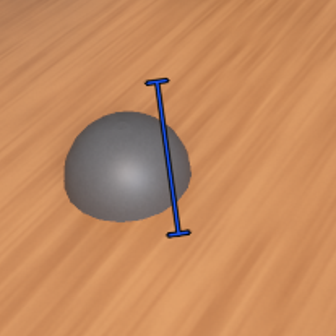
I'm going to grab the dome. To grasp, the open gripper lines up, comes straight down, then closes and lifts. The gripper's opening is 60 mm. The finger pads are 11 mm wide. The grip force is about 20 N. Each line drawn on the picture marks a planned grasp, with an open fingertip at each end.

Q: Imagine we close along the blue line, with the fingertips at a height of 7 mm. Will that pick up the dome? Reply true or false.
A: false
